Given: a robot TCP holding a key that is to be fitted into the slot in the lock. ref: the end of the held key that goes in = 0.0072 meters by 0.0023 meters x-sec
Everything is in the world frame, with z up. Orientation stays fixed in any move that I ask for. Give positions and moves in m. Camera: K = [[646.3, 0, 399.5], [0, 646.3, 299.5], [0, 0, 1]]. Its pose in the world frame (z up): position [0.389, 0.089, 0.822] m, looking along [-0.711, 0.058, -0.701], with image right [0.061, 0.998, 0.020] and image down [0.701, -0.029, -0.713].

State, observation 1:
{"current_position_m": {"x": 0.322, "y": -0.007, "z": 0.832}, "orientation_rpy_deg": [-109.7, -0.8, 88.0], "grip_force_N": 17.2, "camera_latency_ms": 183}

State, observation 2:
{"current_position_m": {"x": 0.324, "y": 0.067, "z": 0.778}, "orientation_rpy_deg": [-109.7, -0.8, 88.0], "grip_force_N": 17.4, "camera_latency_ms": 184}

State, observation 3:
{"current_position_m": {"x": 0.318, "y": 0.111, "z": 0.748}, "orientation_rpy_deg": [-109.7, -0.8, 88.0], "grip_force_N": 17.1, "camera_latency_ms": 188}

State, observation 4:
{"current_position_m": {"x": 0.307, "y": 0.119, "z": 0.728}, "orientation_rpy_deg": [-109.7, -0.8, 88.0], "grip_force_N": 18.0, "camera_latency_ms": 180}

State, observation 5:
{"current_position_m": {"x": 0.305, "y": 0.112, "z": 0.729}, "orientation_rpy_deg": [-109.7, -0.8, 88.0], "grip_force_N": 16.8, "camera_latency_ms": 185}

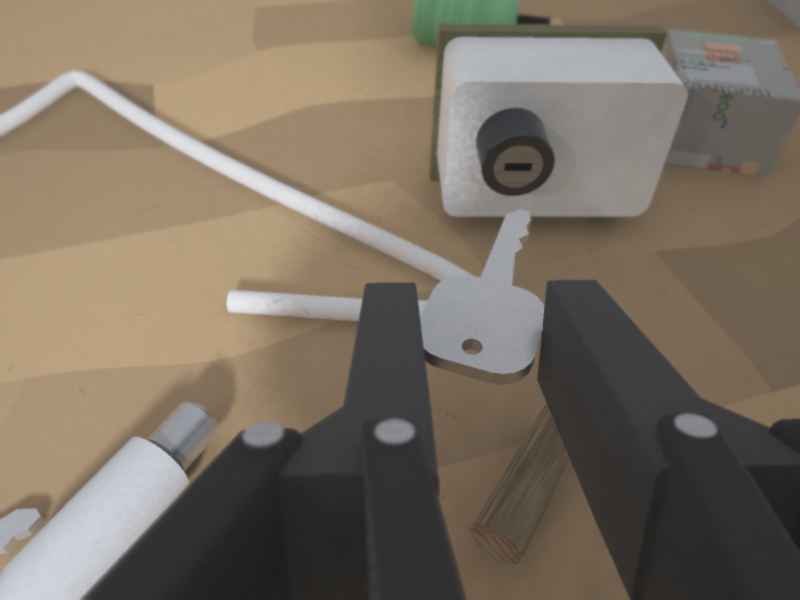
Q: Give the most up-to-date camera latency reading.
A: 185 ms
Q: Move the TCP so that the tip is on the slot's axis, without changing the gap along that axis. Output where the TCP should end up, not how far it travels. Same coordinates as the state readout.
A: {"x": 0.305, "y": 0.115, "z": 0.726}
